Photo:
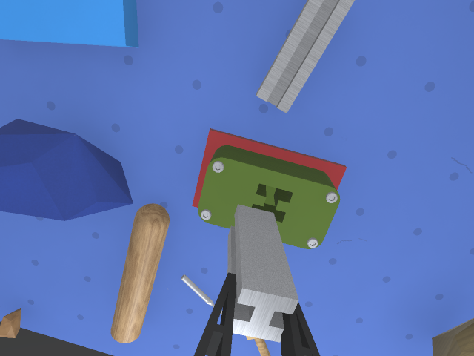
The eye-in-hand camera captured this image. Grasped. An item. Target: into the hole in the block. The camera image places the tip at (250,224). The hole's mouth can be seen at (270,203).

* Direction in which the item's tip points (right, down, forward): [-0.02, -0.37, 0.93]
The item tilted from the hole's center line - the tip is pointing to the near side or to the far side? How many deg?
0°
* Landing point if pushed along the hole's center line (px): (251,209)
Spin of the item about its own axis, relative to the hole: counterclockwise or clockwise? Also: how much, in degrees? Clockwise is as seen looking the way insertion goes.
Clockwise, 1°
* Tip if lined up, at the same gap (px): (272,218)
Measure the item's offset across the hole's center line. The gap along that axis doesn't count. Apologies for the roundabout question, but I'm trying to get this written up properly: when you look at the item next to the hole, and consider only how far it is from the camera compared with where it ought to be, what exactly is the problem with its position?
It's too far from the camera
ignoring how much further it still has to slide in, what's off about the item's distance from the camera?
it's too far
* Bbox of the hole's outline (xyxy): [250, 183, 291, 222]
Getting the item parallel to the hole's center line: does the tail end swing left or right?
Left
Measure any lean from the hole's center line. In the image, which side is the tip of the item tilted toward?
Left
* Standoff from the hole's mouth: 17.2 mm
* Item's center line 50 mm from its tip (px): (259,295)
